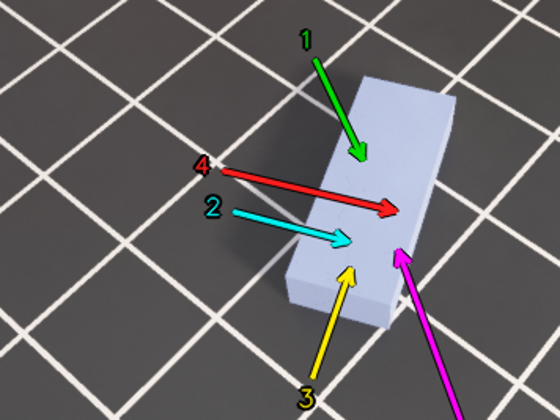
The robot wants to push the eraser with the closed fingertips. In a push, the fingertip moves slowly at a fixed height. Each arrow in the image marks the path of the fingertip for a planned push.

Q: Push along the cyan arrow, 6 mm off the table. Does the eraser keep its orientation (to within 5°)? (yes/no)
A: no
